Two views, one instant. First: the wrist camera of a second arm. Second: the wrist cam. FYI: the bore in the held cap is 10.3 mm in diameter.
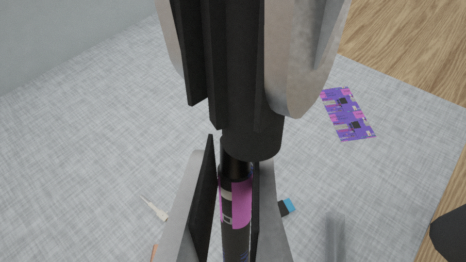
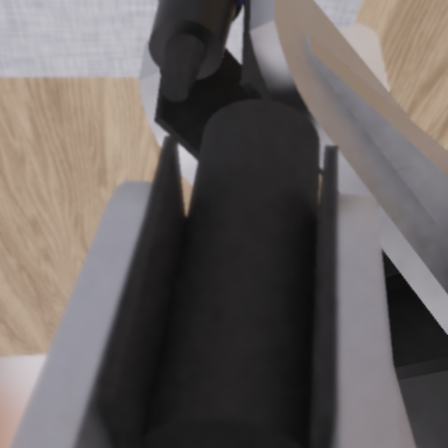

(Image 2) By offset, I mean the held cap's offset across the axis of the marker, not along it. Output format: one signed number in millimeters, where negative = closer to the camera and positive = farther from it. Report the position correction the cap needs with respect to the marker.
-4.9

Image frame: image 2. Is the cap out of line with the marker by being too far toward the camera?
No
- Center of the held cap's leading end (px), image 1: [251, 143]
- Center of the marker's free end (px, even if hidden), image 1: [234, 117]
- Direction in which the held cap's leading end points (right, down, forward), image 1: [0.01, 0.81, 0.58]
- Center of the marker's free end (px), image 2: [175, 91]
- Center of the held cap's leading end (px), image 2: [261, 141]
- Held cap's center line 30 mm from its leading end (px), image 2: [231, 396]
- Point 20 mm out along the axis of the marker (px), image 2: [136, 241]
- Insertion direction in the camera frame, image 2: [0.08, -0.69, 0.72]
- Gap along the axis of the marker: 0.1 mm
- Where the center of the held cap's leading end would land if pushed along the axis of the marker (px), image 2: [261, 140]
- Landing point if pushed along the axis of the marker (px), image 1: [251, 143]
